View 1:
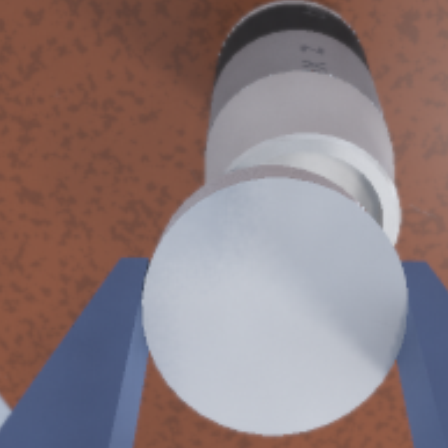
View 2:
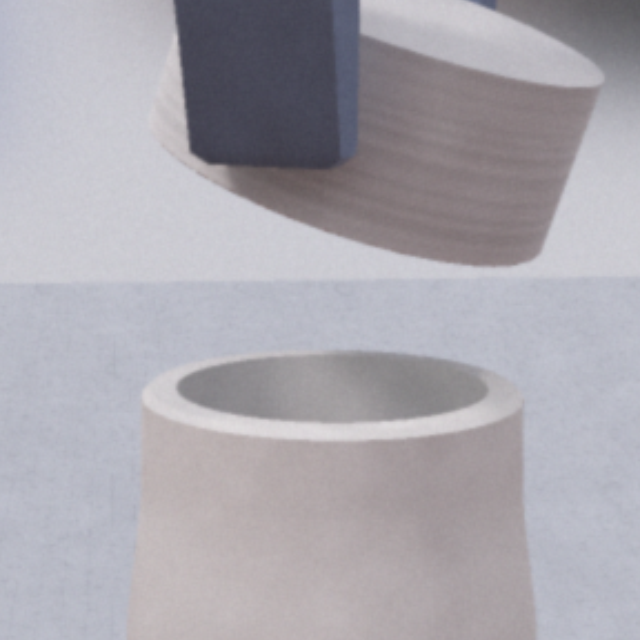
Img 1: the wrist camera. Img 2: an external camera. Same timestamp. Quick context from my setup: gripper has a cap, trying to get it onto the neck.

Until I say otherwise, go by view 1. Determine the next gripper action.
Swing the cap's tail end 3° to the left and 19° away from the viewer, pivoting on its leading end. Move the cap 7.8 mm to the right. Then slide it straight on.
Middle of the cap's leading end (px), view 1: (270, 283)
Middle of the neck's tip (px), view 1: (303, 224)
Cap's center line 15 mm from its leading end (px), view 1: (274, 301)
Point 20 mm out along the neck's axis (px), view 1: (307, 270)
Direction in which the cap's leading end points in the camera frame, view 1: [-0.03, -0.24, 0.97]
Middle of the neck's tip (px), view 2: (331, 386)
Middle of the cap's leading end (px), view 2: (345, 181)
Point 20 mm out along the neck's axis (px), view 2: (332, 218)
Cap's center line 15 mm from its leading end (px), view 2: (384, 64)
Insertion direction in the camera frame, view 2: [0.00, 0.99, 0.12]
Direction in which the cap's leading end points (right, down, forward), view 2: [-0.30, 0.92, 0.25]
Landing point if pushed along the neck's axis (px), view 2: (344, 372)
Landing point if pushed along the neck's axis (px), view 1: (269, 228)
